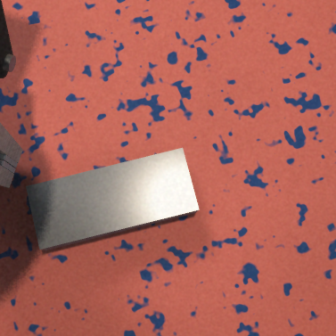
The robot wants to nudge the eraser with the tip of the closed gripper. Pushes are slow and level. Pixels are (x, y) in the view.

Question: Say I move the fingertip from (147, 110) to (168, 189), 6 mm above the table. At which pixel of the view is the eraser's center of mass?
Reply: (113, 200)

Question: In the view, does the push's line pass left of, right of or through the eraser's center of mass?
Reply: Right of it

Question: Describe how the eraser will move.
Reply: It slides, and turns clockwise by about 35° (seen from above).
